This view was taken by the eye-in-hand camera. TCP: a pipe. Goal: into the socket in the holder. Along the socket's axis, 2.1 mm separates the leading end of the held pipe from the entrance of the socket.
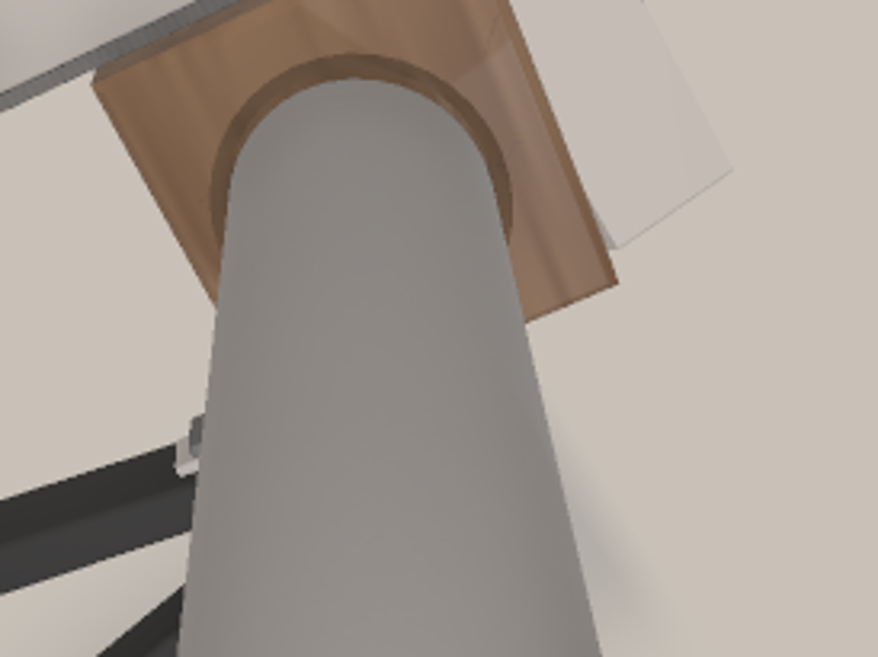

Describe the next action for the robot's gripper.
It's lined up and straight, so slide it straight in.

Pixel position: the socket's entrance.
[363, 210]

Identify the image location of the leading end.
[363, 216]

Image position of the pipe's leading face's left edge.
[229, 219]

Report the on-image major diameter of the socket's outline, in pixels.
272 px

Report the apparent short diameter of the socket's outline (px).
261 px
